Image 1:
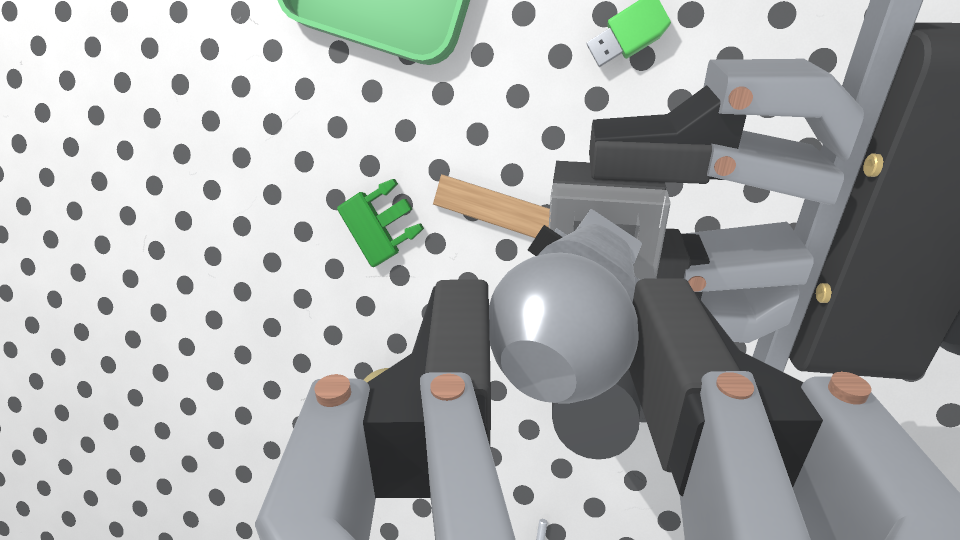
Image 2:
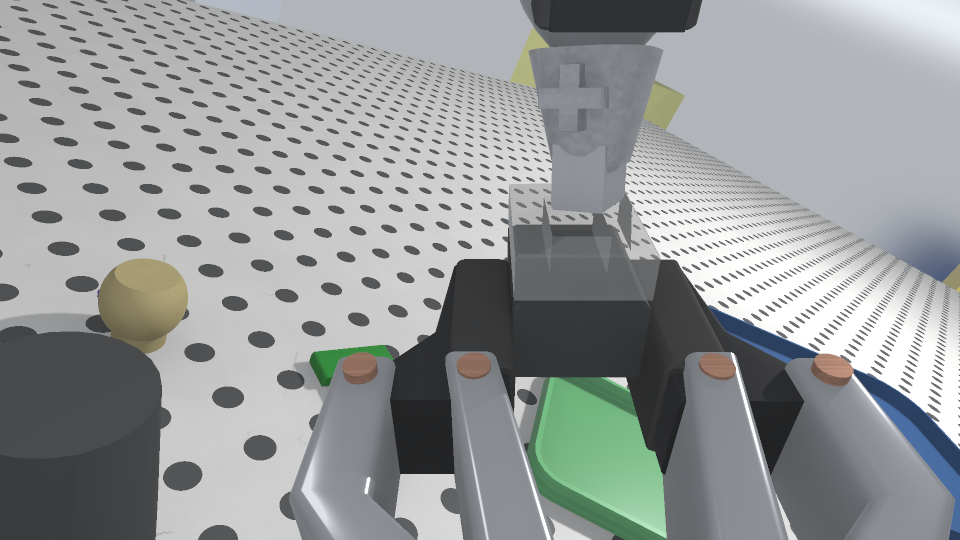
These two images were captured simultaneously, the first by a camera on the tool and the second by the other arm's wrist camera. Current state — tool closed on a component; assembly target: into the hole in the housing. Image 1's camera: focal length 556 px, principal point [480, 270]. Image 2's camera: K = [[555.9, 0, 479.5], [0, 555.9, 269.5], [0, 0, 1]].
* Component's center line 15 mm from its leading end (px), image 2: [594, 104]
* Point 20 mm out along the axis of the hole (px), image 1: [606, 287]
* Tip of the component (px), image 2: [589, 204]
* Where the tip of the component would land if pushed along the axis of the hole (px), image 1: [607, 232]
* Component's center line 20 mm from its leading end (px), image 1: [584, 281]
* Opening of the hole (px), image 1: [604, 240]
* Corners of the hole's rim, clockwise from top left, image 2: [543, 195], [595, 195], [612, 236], [552, 236]
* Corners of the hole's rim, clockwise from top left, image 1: [574, 220], [640, 225], [634, 259], [571, 253]
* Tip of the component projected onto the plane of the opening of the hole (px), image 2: [588, 215]

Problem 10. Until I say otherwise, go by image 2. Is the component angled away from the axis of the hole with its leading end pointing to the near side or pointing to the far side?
Near side

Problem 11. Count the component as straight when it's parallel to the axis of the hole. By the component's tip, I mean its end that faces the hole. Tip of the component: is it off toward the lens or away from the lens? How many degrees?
Toward the lens, 13.9°

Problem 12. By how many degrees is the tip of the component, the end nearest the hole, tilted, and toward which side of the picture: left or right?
3.0° to the right

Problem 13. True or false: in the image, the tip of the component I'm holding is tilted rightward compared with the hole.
True
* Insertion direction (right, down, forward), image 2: [0.01, 0.85, 0.52]
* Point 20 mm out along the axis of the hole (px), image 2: [587, 86]

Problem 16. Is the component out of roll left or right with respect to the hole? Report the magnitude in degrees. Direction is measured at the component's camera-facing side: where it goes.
Left, 26.3 degrees

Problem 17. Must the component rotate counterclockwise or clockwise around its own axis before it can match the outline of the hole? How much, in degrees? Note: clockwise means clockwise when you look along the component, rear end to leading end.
Counterclockwise, 26.3 degrees
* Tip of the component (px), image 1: [607, 236]
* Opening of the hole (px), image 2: [575, 214]

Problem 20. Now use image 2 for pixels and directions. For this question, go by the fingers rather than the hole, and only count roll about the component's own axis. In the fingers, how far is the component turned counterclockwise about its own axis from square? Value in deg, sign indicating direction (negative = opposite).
-26.2
